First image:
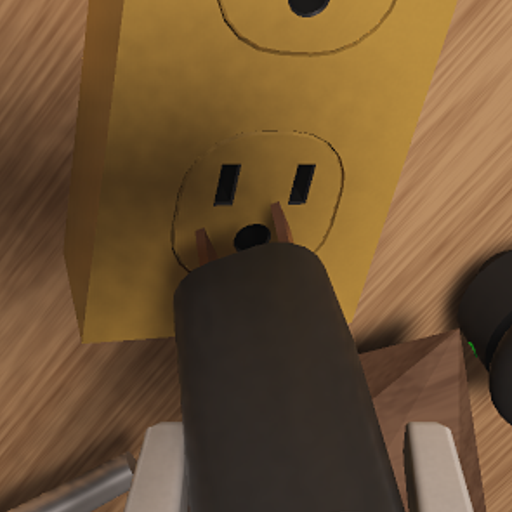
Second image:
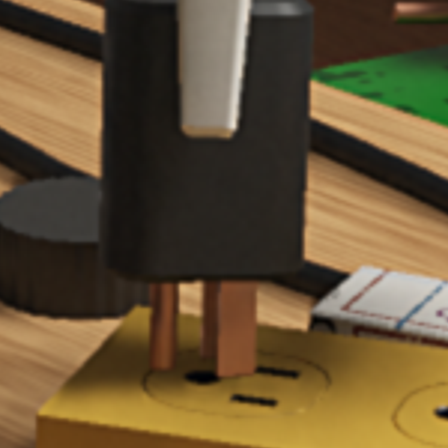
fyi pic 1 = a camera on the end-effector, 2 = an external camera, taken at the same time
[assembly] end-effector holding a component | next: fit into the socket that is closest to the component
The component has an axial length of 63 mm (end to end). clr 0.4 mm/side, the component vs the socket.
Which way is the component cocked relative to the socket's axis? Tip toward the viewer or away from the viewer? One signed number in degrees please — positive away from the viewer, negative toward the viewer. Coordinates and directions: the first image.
3.0

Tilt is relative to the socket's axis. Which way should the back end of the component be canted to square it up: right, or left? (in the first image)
It should be canted right.

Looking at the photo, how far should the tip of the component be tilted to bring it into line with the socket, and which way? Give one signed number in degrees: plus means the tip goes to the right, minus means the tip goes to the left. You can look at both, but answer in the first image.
-8.7°

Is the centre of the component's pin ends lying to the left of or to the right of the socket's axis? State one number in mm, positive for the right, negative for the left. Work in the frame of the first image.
-3.7

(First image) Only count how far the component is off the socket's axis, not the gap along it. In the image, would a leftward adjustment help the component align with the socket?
No

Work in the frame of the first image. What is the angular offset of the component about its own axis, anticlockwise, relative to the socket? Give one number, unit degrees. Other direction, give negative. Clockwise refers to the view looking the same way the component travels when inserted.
29.9

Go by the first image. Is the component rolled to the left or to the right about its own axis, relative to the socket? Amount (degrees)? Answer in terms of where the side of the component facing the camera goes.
left, 29.9 degrees

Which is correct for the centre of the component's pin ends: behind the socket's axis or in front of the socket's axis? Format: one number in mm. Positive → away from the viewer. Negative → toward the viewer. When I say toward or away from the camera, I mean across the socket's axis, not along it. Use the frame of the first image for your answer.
6.0

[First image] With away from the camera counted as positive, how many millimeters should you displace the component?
-6.0 mm

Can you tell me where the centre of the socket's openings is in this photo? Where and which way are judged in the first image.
(259, 210)

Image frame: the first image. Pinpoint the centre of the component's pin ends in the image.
(253, 250)

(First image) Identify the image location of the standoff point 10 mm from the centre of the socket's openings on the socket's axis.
(277, 249)

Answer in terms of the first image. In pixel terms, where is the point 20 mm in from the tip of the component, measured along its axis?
(270, 338)

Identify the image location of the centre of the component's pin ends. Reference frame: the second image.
(196, 367)

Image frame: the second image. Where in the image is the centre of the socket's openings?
(236, 382)

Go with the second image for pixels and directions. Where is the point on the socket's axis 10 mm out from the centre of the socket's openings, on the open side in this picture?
(237, 326)

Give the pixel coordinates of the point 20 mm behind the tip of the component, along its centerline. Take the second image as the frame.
(200, 251)

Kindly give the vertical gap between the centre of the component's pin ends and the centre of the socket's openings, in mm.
1.5 mm

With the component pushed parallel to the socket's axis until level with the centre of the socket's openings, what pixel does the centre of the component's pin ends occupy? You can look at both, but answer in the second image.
(196, 376)

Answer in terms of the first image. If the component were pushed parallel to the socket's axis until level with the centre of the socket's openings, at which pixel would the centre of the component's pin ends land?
(250, 244)

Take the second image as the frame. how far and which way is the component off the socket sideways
6.7 mm left

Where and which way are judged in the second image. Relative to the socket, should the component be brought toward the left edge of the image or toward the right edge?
It should be brought toward the right edge.
